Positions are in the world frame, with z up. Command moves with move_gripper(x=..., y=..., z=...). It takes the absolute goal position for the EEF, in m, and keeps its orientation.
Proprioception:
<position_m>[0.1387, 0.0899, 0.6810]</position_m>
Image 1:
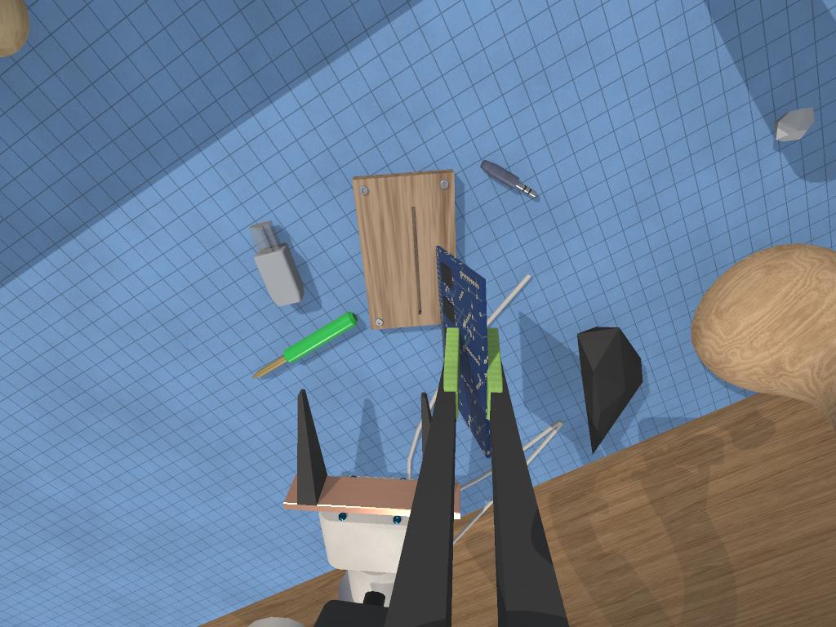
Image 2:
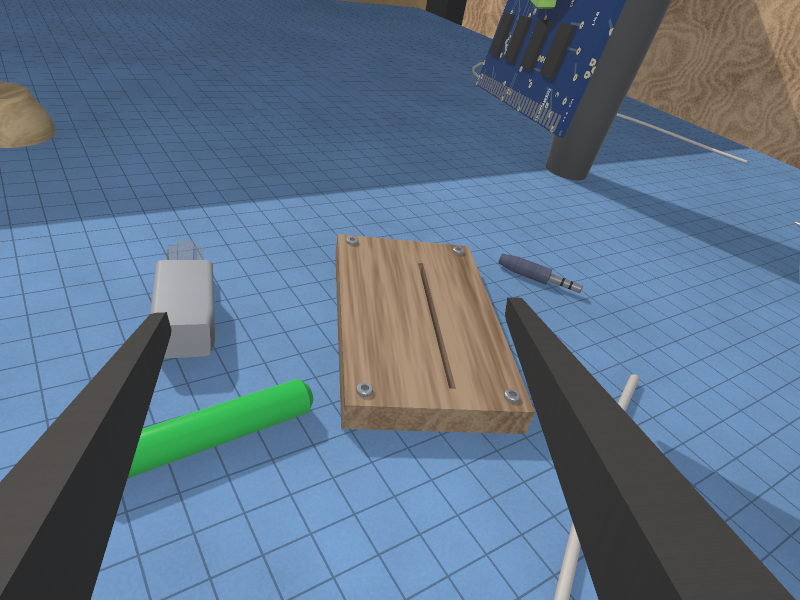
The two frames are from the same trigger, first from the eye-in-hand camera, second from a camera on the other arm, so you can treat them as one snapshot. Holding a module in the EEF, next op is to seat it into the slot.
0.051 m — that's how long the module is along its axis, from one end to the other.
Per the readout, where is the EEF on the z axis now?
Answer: 0.6810

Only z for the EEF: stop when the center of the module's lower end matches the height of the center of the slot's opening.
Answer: move_gripper(x=0.1387, y=0.0899, z=0.6103)
